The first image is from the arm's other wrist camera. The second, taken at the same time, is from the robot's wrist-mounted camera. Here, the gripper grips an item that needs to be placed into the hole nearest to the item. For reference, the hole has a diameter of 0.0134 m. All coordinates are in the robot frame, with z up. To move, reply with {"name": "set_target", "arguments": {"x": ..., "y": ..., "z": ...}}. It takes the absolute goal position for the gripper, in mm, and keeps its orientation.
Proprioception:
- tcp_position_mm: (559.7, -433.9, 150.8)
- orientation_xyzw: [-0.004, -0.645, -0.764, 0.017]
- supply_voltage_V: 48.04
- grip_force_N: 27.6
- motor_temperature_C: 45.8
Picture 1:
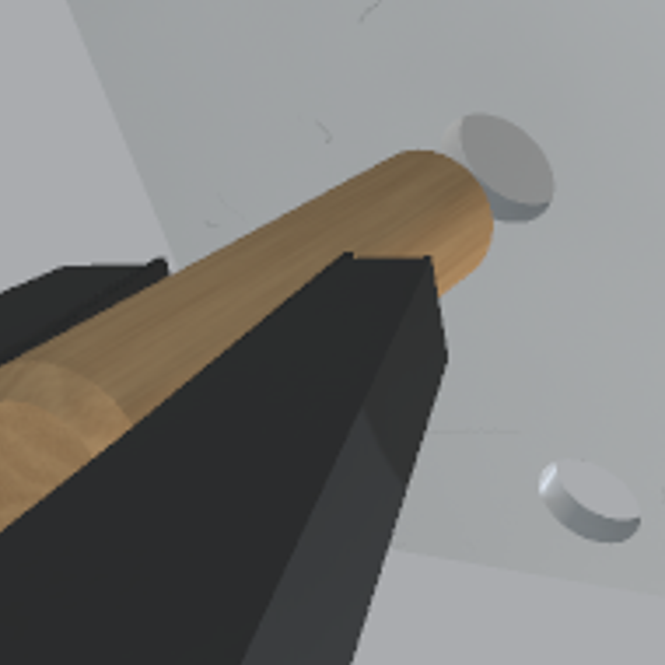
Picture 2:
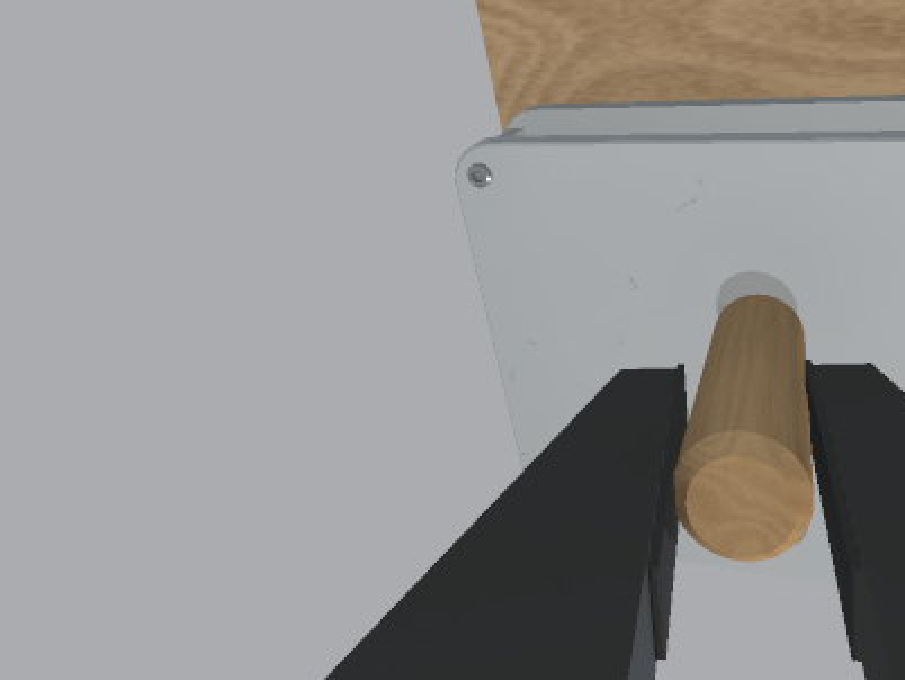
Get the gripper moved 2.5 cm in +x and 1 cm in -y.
{"name": "set_target", "arguments": {"x": 584.7, "y": -443.9, "z": 150.8}}
